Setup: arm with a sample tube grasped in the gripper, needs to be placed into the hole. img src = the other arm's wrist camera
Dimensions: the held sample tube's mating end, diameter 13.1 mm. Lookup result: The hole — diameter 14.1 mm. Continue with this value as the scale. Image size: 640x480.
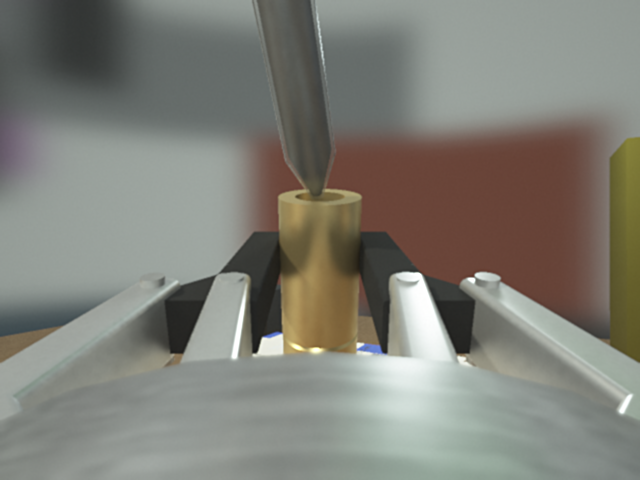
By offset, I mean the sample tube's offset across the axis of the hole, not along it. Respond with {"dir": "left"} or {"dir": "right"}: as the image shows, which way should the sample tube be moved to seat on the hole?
{"dir": "right"}
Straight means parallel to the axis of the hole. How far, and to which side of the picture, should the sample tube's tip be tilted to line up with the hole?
8.5° to the left
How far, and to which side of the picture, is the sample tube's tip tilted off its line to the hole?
8.5° to the right
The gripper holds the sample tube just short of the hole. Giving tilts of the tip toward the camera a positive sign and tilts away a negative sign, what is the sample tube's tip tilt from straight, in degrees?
-16.0°
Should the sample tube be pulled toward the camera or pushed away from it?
pushed
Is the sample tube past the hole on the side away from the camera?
No
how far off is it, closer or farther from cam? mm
closer, 3.4 mm
